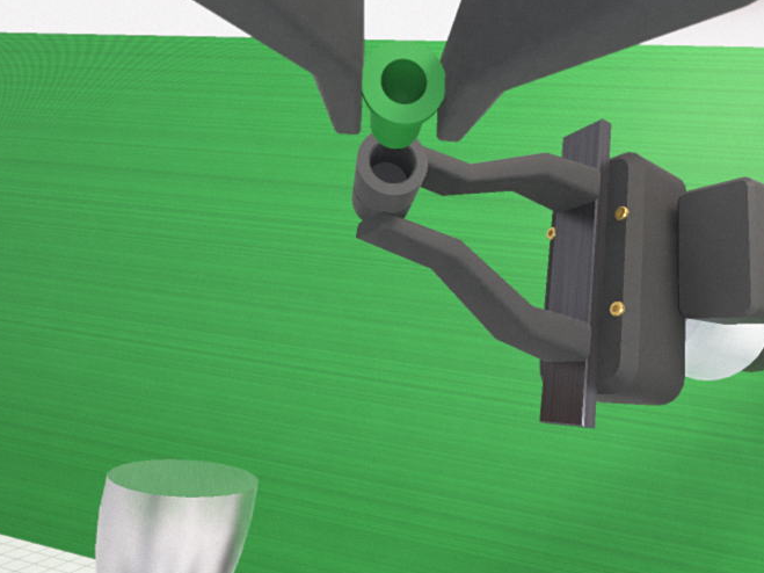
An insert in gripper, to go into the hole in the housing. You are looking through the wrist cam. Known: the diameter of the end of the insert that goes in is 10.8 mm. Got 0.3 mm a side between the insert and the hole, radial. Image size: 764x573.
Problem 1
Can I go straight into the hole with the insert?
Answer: Not yet. Tilt the insert's tail end 9.3° further from the camera, pivoting on its tip. Move the insert 1.7 mm to the right. Then guide it straight in.
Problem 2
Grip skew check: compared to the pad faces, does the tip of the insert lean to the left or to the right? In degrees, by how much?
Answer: 0.0°
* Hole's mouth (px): (392, 161)
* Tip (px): (395, 123)
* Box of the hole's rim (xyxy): [370, 139, 415, 182]
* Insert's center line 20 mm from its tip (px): (402, 90)
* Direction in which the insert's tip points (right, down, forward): [-0.12, 0.06, 0.99]
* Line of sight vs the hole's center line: 23.0°
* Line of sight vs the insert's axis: 17.4°
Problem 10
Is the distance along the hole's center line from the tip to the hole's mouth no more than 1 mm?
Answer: No
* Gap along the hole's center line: 19.9 mm
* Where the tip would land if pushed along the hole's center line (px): (386, 159)
